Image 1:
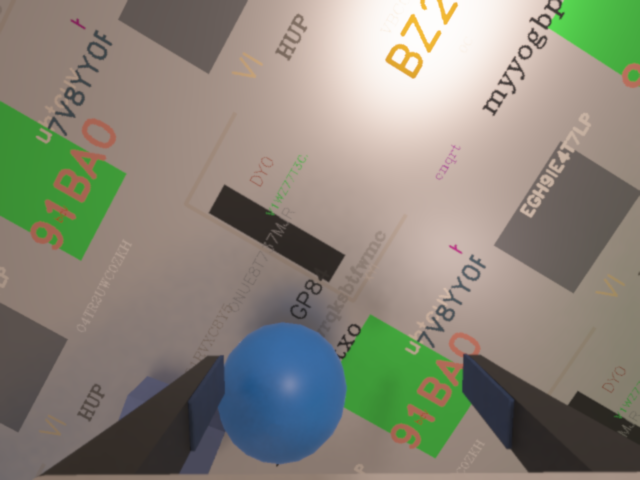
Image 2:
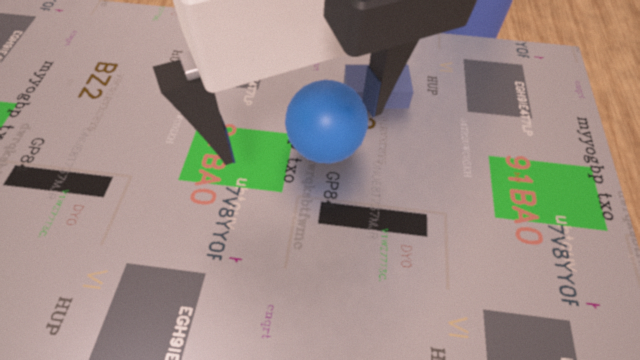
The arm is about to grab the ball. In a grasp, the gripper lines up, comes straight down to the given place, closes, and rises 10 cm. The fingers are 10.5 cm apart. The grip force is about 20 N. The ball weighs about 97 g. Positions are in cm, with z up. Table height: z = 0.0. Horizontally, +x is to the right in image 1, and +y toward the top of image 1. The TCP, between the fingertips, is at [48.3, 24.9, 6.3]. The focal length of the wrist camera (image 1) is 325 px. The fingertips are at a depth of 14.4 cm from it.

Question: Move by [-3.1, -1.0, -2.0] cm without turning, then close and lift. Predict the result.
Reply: It's held firmly, and lifts cleanly.
